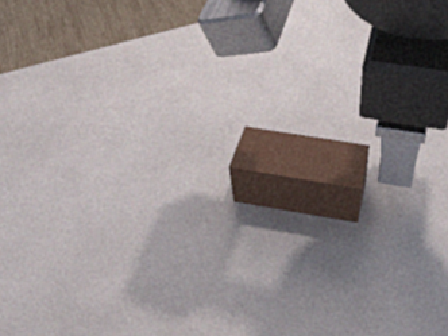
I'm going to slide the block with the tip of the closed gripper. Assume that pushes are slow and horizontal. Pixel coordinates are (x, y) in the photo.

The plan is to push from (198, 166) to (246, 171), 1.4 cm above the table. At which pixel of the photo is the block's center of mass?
(300, 173)

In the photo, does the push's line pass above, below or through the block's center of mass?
Through it

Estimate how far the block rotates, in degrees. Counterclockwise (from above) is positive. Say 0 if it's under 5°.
0
